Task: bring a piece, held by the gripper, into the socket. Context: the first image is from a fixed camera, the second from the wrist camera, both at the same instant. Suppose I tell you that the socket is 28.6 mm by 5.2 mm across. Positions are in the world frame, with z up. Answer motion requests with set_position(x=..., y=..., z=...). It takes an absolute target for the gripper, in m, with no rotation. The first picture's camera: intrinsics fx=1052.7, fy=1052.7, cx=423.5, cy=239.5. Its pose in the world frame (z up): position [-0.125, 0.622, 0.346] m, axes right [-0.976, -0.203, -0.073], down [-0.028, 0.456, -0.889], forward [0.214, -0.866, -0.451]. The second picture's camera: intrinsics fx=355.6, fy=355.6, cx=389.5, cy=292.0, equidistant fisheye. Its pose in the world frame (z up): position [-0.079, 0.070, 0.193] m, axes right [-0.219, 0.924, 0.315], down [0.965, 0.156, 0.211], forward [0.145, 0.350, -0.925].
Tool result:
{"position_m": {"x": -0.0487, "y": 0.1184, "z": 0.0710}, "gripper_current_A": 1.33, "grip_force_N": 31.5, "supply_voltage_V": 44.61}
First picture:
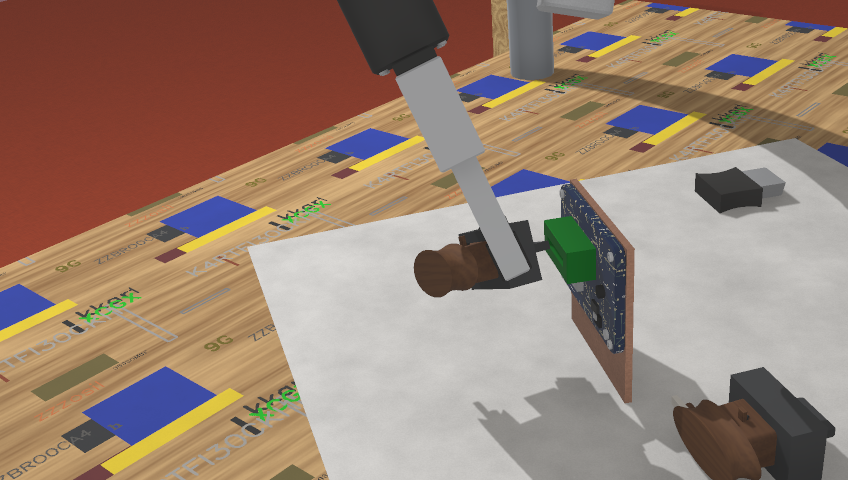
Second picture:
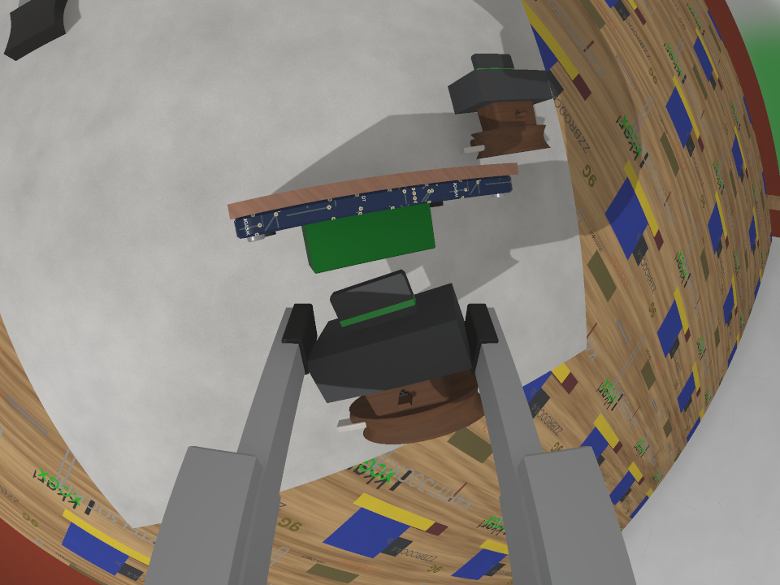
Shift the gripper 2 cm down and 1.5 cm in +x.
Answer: set_position(x=-0.0337, y=0.1184, z=0.0510)
